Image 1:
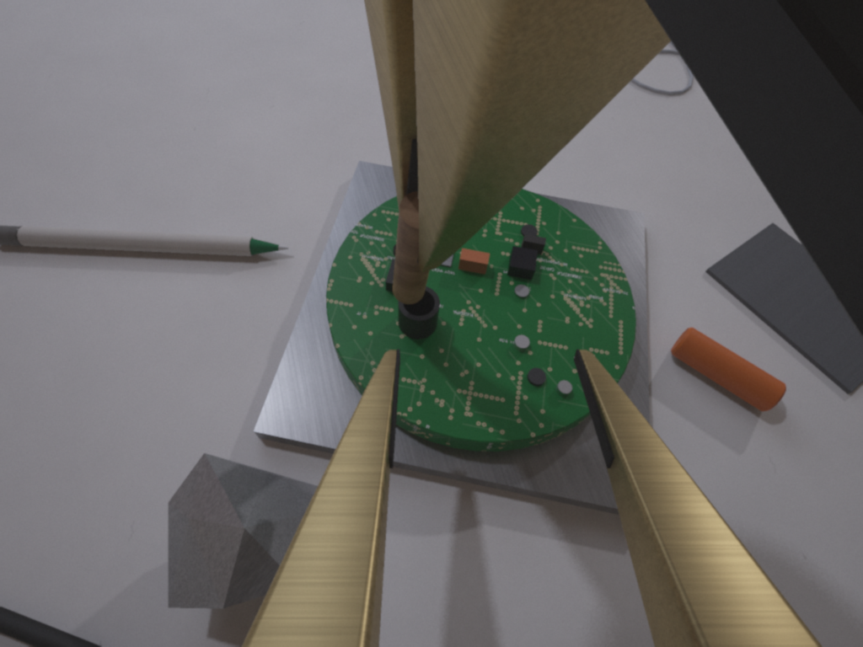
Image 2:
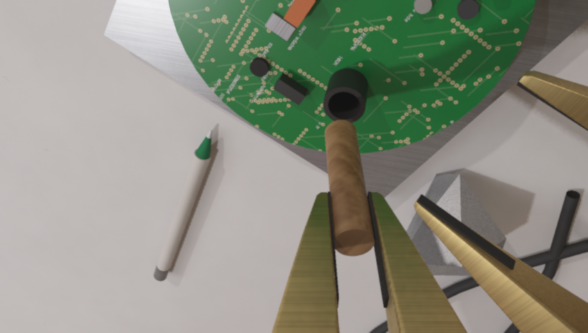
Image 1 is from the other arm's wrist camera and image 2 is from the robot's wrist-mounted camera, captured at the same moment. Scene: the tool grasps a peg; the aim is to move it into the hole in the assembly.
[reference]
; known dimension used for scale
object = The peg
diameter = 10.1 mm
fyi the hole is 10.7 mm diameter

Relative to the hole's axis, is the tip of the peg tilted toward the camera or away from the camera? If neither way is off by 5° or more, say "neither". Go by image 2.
neither

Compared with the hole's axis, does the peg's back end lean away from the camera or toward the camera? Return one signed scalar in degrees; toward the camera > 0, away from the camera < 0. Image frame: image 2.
0

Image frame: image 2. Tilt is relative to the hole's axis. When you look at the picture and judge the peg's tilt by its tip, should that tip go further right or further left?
The tip should go further right.

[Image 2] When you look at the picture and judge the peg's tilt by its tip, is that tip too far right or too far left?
The tip is too far left.

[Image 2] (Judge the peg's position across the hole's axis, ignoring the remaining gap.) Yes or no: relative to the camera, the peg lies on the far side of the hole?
Yes

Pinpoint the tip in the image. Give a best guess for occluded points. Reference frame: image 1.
(408, 289)

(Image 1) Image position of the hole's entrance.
(419, 302)

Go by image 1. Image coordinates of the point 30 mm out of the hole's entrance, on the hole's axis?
(422, 245)

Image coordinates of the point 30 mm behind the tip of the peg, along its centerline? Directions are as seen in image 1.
(415, 243)

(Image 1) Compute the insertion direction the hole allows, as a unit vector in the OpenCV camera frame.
[-0.06, 0.50, 0.86]

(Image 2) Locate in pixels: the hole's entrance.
(344, 105)

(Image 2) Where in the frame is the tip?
(340, 132)

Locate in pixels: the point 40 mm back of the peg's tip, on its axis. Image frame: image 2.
(351, 224)

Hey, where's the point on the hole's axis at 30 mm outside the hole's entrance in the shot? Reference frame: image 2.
(332, 161)

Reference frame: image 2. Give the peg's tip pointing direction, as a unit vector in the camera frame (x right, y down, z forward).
[0.00, -0.65, 0.76]

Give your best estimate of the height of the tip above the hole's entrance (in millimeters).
10.0 mm

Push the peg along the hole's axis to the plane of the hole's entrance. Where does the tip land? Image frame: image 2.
(344, 116)

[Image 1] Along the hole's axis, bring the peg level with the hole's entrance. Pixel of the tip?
(408, 306)
